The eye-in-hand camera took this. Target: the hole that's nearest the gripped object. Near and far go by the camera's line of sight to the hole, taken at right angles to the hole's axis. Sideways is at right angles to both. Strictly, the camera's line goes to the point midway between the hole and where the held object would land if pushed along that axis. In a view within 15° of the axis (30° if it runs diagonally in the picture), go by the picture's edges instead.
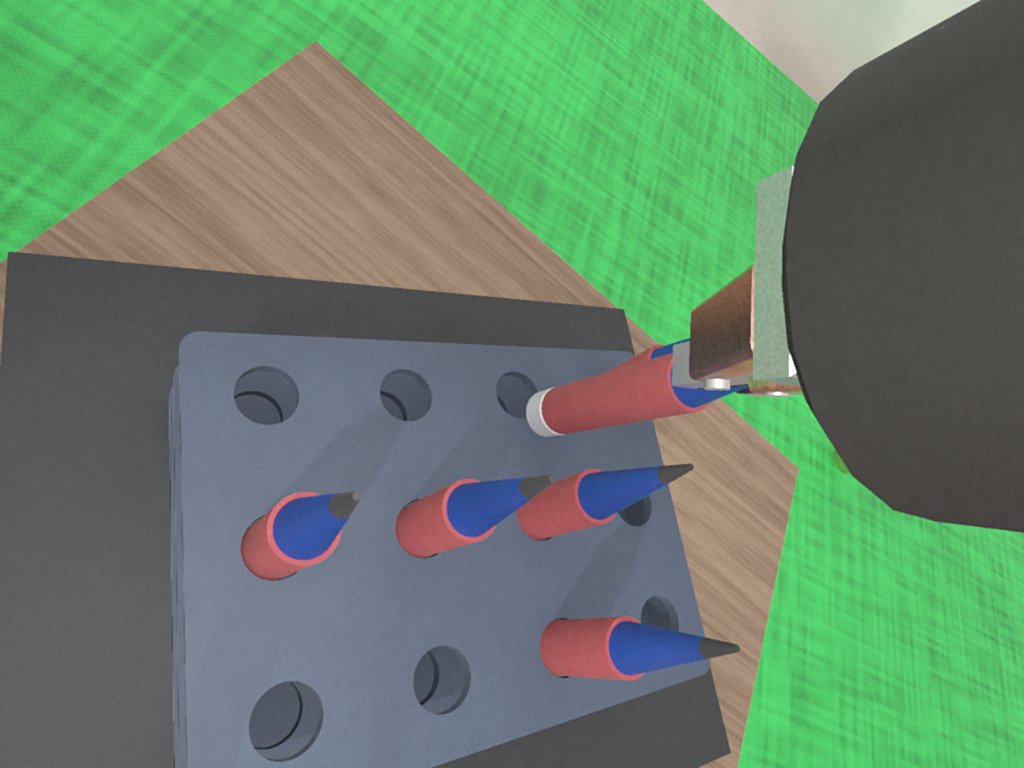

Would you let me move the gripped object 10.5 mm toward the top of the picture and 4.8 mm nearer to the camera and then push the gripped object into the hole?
No. Swing the gripped object's tail end 8.0 deg toward the top of the picture and 6.8 deg further from the camera, pivoting on its leading end. Then make that move, and push it straight in.
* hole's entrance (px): (517, 394)
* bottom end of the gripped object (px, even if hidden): (544, 414)
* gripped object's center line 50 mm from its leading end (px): (638, 392)
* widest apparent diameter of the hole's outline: 50 px
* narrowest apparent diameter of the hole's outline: 40 px
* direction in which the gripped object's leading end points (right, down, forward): [-0.48, 0.16, 0.86]
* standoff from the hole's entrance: 1.4 mm
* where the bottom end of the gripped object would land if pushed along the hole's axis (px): (542, 415)
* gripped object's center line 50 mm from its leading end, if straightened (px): (639, 363)
